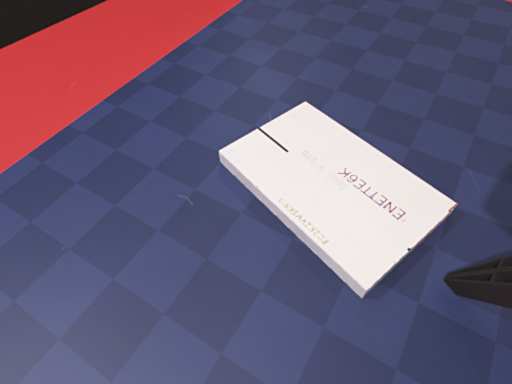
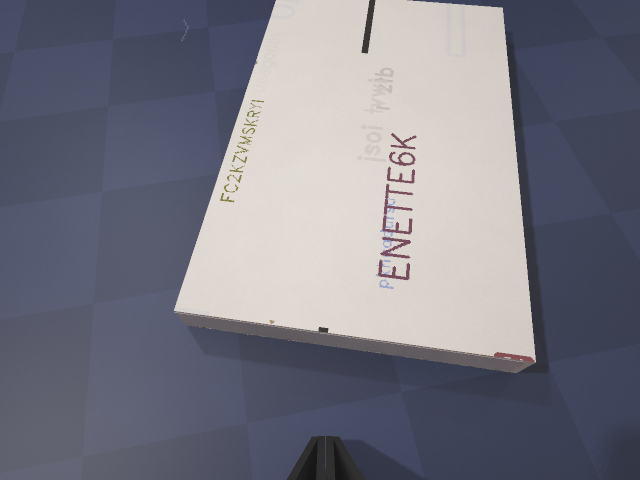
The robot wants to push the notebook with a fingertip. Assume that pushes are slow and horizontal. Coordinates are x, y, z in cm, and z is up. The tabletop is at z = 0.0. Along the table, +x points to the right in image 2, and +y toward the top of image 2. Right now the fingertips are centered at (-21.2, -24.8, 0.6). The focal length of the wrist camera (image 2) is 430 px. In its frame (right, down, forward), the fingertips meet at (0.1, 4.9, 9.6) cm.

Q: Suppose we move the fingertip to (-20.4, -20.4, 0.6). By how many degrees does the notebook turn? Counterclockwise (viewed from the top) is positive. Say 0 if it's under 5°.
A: 0
